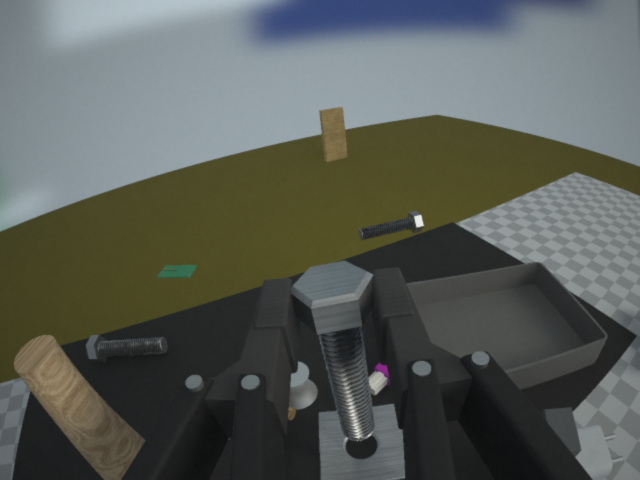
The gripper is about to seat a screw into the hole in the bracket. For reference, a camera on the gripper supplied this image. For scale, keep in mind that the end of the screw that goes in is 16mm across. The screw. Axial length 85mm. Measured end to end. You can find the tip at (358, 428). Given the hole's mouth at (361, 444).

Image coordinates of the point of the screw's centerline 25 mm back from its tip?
(352, 396)
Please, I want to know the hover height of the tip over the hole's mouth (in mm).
18.6
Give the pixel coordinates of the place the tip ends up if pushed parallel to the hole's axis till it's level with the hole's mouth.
(359, 445)
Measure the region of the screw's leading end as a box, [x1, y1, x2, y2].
[343, 416, 373, 440]
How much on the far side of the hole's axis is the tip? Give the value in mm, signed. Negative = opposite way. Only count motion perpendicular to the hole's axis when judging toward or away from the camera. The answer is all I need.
-0.5
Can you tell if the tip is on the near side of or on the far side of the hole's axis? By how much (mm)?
0.5 mm to the near side
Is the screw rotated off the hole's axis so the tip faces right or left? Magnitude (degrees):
4° right
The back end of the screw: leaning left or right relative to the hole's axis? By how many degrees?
4° left
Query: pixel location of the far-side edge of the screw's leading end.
(357, 416)
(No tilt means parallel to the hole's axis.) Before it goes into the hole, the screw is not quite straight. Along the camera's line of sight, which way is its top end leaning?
Away from the camera
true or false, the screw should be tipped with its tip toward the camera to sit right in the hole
false
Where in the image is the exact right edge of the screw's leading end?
(373, 426)
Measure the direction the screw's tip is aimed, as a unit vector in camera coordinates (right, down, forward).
[0.18, 0.90, 0.39]
